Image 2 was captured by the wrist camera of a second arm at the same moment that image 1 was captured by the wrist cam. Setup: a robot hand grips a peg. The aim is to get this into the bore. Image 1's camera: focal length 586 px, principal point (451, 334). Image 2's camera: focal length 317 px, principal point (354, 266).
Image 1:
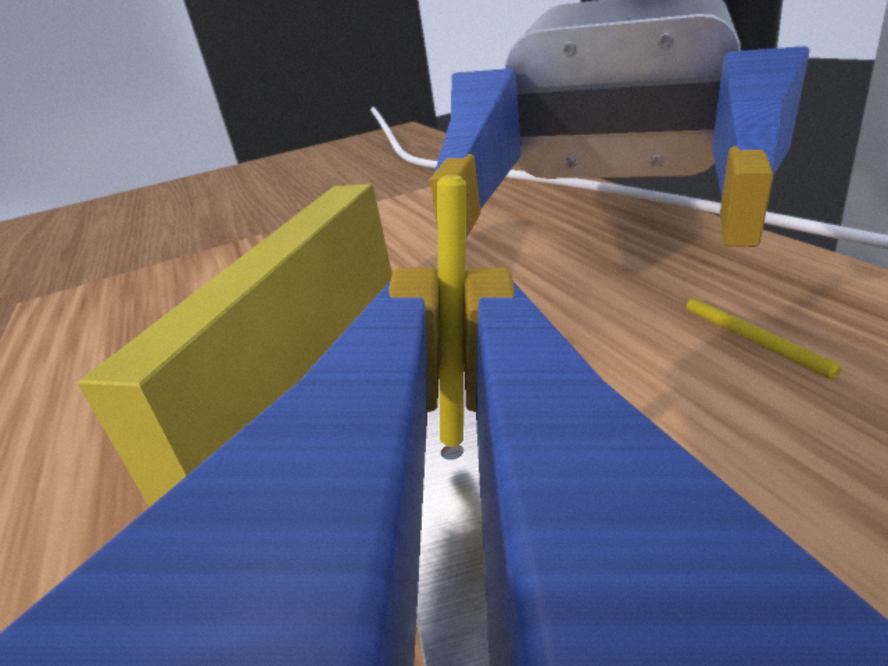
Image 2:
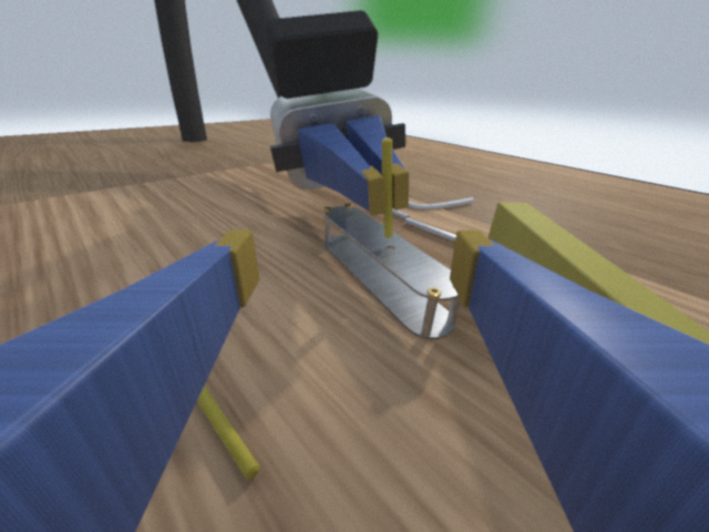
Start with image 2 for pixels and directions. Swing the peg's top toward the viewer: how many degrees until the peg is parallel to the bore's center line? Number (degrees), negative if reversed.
-7
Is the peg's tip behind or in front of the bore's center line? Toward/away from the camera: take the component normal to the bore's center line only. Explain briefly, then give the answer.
Image 2: tip at (388, 236), bore at (391, 247)
Image 1: tip at (451, 441), bore at (452, 451)
Let g be the gap along the axis, d the offset away from image 2's camera, and s the offset to the right in image 2
s ≈ -2.0 mm
In image 2 it looks 6.1 mm out along the axis: 0.89 g + 0.46 d = 6.1
In image 1 it looks 2.0 mm out along the axis: 0.75 g - 0.56 d + 0.36 s = 2.0
Solving: g = 5.5 mm, d = 2.6 mm
Answer: behind
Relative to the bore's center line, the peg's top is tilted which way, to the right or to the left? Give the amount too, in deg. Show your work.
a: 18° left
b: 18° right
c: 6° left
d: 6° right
Tip at (388, 236)
50 mm back along its center line: (386, 149)
If it were straight, that would be at (397, 146)
The difference has a component of 10.3 px to the left
At about 2.05 px/mm, that's 10.3 / 2.05 = 5.0 mm
Its top leans asin(5.0 / 50) = 6° that way, so its tip points to the right
Answer: c
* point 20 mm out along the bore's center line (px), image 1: (437, 377)
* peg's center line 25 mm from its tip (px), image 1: (451, 335)
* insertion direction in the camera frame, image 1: [0.14, 0.85, 0.51]
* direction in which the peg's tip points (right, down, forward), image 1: [0.00, 0.89, 0.46]
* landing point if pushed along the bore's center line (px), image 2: (387, 245)
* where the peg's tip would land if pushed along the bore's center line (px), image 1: (455, 461)
